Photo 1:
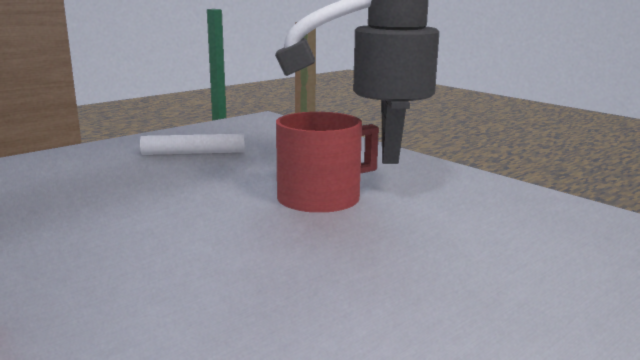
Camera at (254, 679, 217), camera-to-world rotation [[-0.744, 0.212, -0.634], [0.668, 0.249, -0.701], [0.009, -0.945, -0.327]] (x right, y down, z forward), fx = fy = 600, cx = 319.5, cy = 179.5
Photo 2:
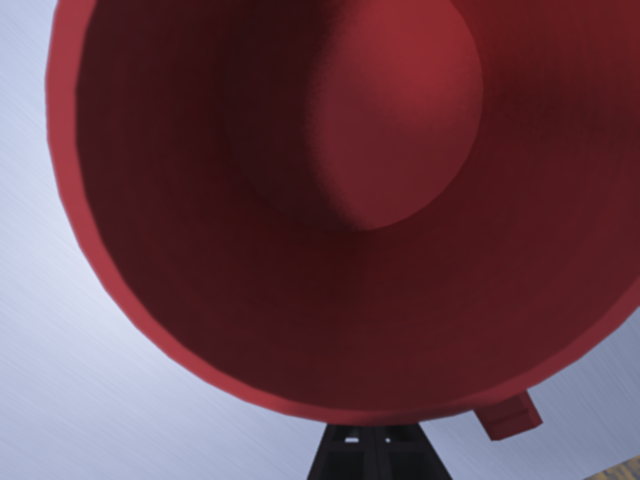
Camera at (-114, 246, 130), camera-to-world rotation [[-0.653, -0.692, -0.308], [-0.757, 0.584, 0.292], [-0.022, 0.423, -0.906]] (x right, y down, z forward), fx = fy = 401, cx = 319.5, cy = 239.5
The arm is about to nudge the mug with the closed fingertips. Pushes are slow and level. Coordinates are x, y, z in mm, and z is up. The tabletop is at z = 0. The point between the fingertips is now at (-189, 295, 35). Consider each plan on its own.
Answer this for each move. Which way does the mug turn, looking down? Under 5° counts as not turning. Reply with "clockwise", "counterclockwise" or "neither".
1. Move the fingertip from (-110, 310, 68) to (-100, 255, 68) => clockwise
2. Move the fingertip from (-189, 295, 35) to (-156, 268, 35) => neither
